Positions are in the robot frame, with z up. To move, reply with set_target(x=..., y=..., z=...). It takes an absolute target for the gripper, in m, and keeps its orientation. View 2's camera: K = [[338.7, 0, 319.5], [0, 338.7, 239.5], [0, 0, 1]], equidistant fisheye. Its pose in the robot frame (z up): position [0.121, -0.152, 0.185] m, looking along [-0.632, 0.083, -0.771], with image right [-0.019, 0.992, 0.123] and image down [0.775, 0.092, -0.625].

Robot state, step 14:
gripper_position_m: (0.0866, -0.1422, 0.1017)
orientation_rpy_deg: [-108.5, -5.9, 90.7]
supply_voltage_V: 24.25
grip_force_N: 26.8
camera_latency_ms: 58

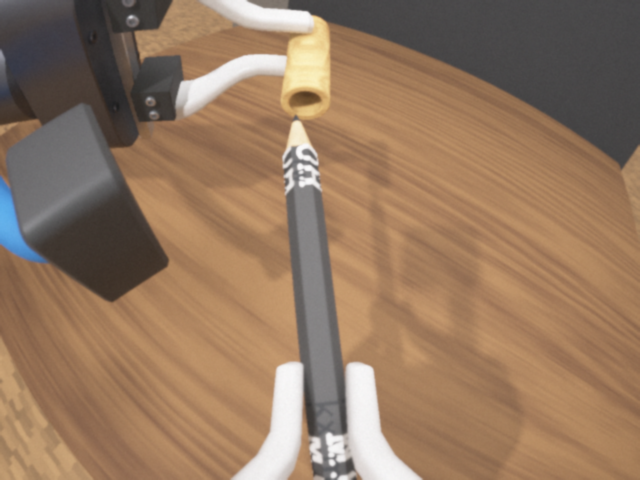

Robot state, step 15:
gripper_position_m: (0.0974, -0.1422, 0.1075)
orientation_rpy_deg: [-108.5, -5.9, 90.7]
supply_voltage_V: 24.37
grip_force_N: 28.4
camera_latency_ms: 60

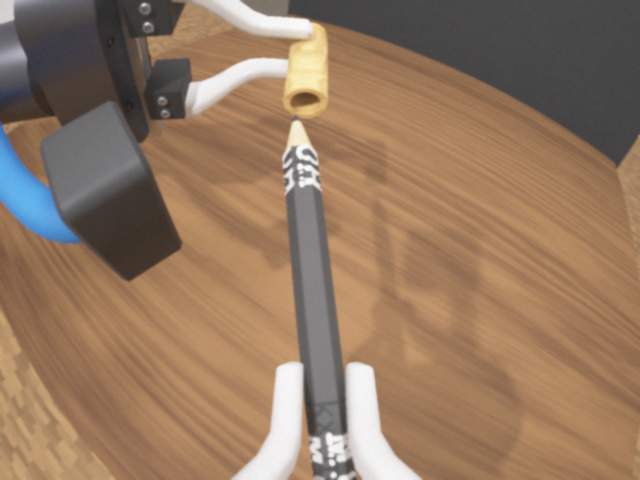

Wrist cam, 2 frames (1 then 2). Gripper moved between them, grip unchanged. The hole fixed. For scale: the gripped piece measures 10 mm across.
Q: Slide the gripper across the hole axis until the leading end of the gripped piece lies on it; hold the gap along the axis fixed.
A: set_target(x=0.0958, y=-0.1391, z=0.1025)
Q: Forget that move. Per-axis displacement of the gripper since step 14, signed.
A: (0.0108, 0.0000, 0.0058)
